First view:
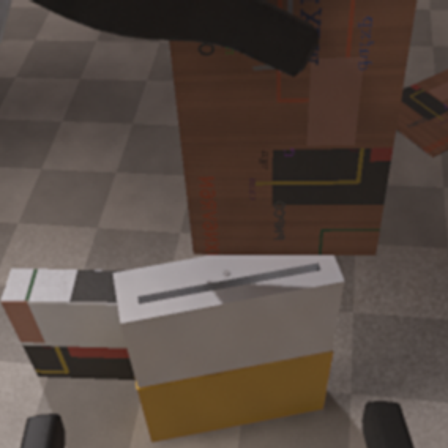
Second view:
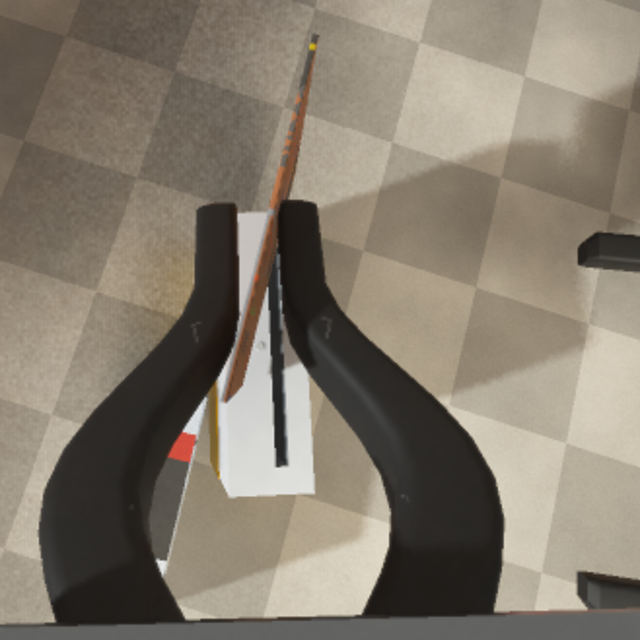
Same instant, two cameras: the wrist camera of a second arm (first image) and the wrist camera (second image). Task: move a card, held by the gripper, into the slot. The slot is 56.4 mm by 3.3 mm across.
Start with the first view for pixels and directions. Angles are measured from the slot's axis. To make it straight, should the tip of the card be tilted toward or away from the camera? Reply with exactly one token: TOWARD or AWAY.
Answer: AWAY

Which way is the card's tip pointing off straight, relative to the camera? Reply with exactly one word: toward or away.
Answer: toward

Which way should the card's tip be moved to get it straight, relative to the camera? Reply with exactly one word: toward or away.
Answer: away

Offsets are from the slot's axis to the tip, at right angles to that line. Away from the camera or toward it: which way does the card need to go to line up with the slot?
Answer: toward

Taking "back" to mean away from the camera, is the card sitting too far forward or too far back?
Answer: too far back

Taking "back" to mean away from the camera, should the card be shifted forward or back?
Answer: forward

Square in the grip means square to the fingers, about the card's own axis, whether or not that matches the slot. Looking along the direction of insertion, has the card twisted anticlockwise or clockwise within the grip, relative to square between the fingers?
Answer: clockwise

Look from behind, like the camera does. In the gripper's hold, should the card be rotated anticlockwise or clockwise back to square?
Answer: It should be rotated anticlockwise by 16 degrees.

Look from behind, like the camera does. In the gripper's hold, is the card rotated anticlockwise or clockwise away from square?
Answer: It's rotated clockwise by 16 degrees.

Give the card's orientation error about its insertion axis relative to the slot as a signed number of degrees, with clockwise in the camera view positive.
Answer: 16°

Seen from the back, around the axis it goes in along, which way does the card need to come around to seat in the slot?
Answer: Counterclockwise

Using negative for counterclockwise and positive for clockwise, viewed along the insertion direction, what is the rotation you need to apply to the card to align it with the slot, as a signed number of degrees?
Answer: -16°

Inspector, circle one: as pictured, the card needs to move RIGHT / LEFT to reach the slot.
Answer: Left
